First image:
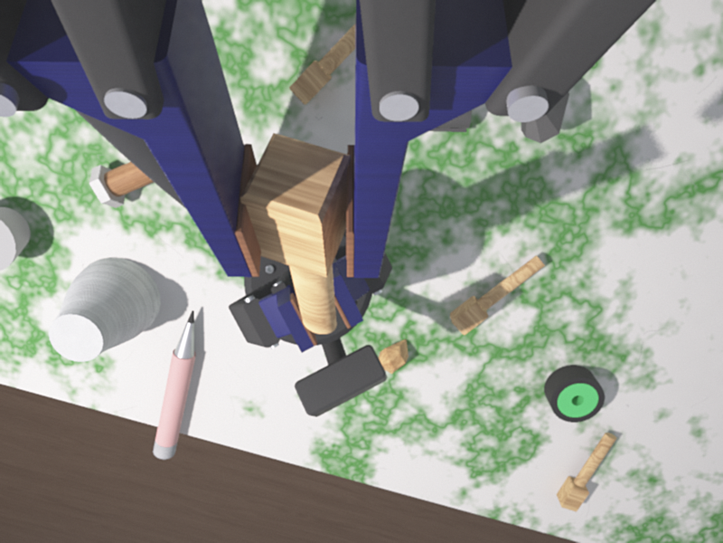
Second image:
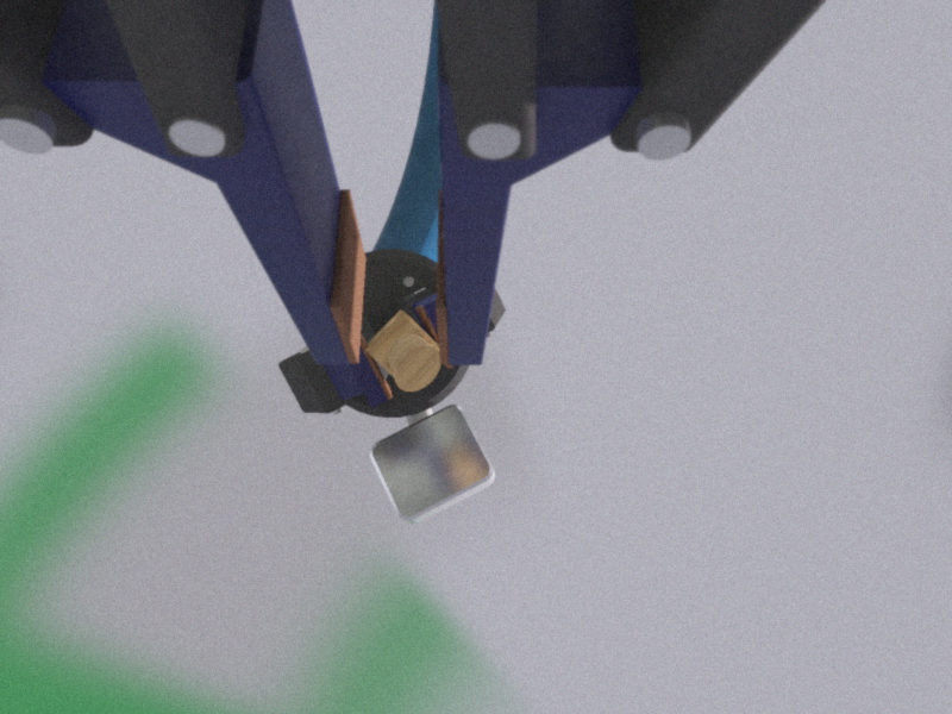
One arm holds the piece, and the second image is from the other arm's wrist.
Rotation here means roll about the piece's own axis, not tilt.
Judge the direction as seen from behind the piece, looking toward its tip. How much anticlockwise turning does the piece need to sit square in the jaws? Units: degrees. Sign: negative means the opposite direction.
19
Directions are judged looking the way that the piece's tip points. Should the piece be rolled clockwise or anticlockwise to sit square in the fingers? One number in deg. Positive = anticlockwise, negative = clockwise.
19
